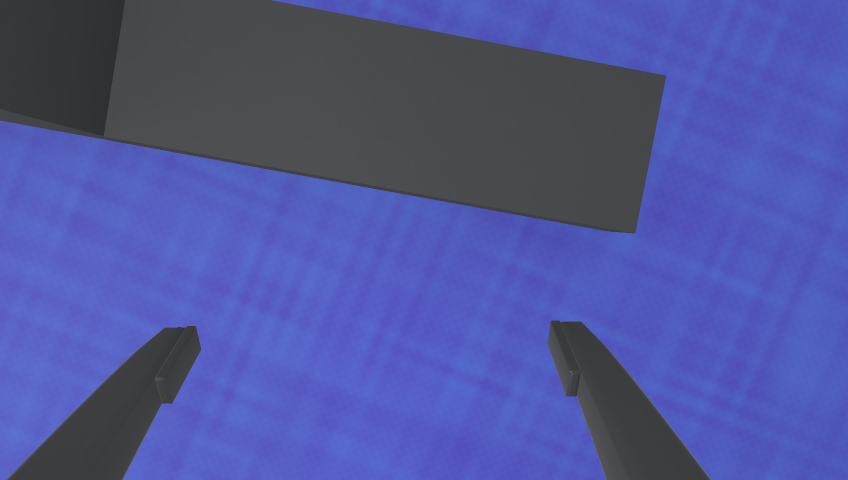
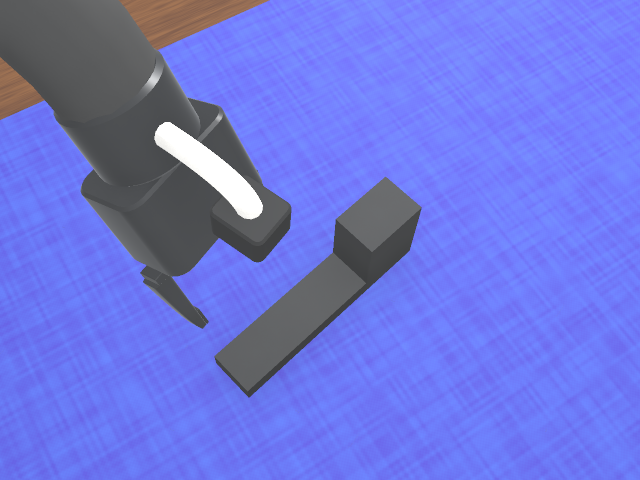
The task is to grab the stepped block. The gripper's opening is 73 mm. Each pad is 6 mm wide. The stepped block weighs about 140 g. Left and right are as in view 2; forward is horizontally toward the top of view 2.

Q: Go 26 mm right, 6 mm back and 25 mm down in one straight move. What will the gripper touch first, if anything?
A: The table
